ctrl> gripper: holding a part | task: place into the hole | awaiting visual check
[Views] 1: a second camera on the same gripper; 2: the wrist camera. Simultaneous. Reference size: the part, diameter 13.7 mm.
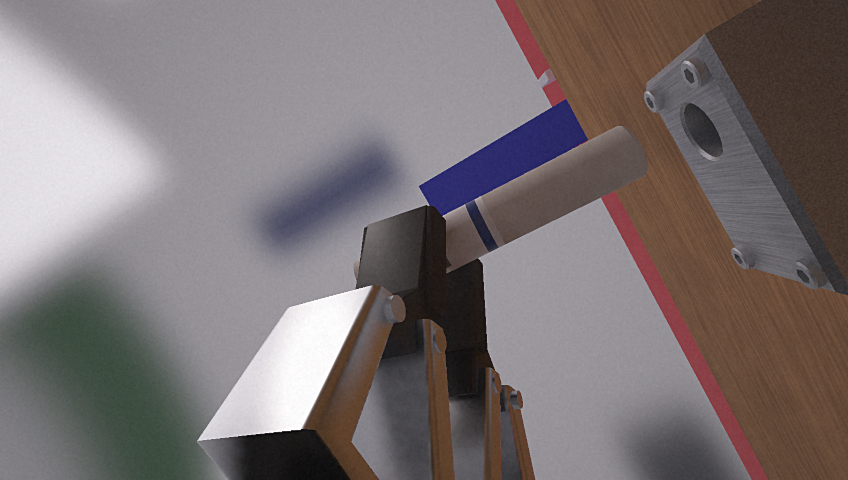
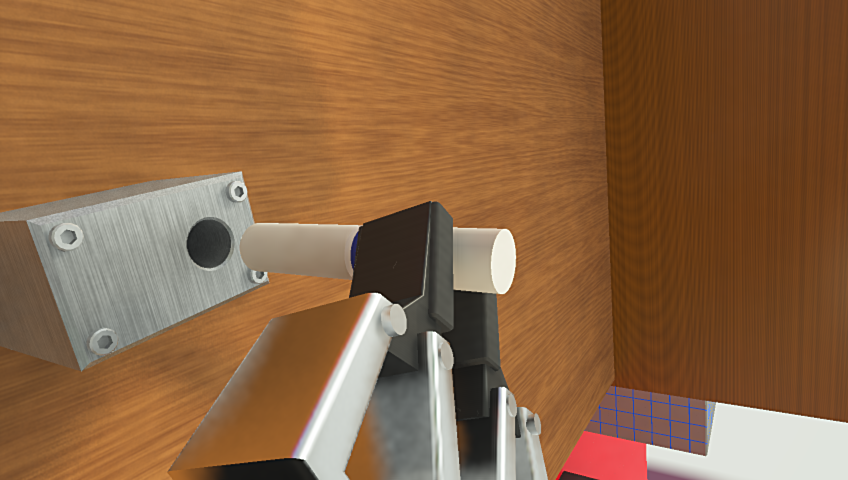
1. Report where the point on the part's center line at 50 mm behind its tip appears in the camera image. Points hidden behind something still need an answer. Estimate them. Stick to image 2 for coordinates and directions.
[405, 255]

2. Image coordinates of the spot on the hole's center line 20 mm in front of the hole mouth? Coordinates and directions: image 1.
[620, 174]

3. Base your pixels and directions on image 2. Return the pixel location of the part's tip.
[257, 246]

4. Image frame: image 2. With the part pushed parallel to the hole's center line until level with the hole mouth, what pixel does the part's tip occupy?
[224, 246]

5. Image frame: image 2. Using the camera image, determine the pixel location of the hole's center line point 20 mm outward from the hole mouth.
[256, 244]

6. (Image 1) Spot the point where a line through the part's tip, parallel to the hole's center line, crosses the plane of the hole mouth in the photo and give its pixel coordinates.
[695, 116]

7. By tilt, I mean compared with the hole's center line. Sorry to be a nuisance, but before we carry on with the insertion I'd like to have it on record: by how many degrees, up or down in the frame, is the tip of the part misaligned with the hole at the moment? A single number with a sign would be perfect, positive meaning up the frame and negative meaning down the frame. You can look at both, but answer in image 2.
+2°

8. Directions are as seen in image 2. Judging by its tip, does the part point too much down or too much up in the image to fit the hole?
up

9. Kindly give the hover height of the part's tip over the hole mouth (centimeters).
1.51 cm

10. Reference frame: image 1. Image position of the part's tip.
[633, 149]

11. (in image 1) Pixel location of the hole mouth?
[700, 132]

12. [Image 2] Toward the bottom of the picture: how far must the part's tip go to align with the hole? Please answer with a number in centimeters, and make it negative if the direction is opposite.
-0.06

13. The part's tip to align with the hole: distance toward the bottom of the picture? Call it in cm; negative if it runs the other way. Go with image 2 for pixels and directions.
-0.06

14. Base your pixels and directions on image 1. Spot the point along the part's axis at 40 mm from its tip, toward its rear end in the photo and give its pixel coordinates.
[483, 225]

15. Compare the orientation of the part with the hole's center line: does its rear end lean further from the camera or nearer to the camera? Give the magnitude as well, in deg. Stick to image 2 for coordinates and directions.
Further, 3°

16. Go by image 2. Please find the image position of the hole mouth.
[211, 243]

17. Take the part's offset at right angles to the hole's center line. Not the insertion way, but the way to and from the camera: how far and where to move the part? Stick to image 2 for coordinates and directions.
4.4 mm closer to the camera

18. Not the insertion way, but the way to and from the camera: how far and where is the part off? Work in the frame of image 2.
4.4 mm too far from the camera

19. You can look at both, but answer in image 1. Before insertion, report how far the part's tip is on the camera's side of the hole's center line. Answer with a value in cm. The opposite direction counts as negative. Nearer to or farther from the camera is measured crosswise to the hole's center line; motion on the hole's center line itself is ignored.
0.22

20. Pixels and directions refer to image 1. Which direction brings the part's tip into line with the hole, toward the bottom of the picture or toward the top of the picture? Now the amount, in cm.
Down, 0.39 cm

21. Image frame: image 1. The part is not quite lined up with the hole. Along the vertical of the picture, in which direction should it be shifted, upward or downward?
Downward
